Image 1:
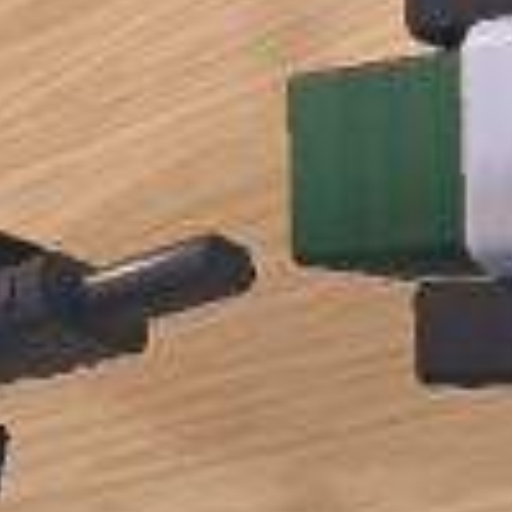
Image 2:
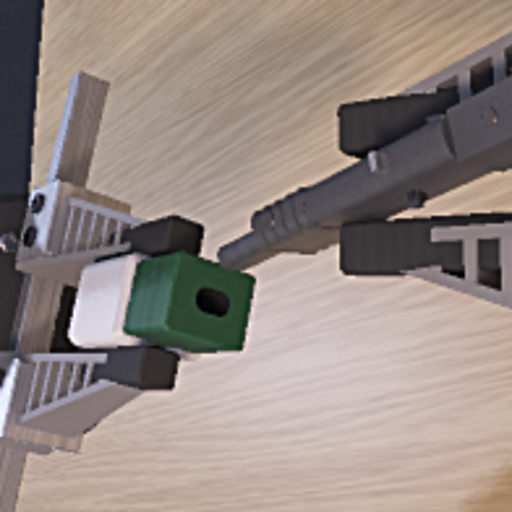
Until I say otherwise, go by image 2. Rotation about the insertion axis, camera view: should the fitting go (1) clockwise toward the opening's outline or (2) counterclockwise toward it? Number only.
1
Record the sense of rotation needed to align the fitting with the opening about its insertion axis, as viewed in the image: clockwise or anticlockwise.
clockwise
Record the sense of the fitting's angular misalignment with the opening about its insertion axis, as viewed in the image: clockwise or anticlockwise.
anticlockwise
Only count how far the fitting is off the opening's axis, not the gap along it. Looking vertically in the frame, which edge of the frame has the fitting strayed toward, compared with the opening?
The top edge
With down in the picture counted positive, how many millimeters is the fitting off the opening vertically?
-6 mm
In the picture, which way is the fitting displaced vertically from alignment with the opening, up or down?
Up
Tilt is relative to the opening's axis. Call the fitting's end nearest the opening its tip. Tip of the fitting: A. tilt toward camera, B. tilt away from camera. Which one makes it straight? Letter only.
B
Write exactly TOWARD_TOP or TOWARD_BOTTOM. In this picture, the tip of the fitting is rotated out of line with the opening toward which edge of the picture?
TOWARD_BOTTOM
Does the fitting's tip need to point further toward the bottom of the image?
No
